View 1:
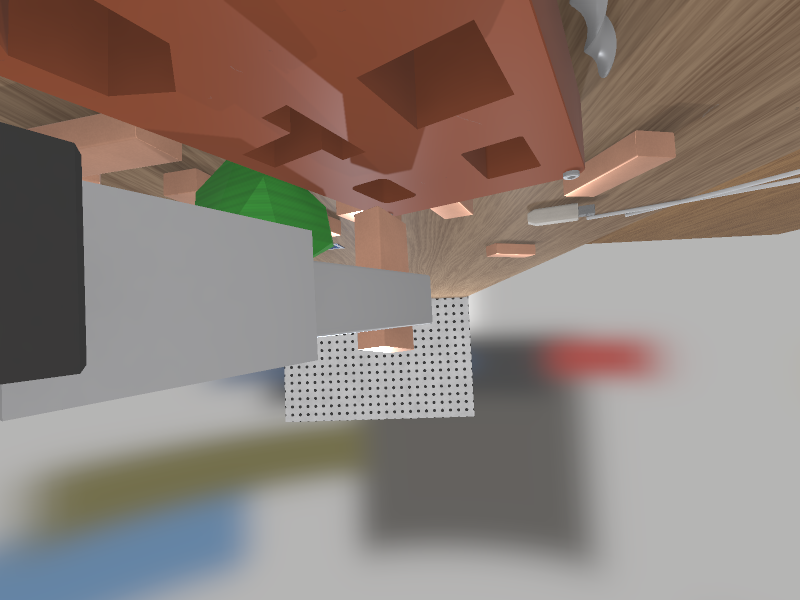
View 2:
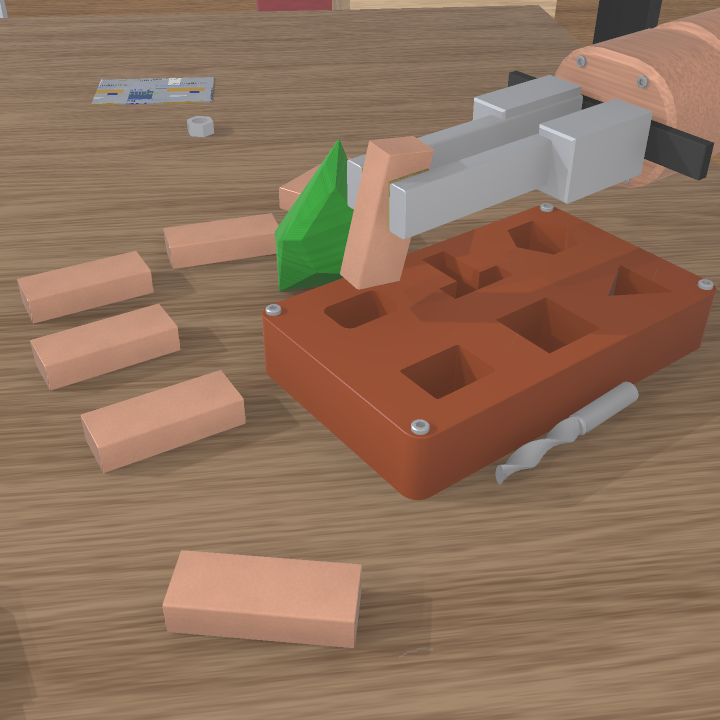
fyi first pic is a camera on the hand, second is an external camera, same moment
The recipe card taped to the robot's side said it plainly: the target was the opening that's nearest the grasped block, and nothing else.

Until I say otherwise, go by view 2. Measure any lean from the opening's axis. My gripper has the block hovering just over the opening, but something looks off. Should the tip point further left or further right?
Further right.
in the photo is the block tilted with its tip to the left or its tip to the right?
left
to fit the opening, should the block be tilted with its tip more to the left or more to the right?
right
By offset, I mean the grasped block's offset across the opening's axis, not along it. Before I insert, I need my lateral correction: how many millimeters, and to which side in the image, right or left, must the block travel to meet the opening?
3.3 mm, left
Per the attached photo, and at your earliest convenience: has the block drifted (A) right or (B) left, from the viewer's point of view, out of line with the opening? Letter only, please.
A
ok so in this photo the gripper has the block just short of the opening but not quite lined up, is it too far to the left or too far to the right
too far to the right
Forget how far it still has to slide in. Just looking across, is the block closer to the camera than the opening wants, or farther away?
farther away
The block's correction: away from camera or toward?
Toward the camera.
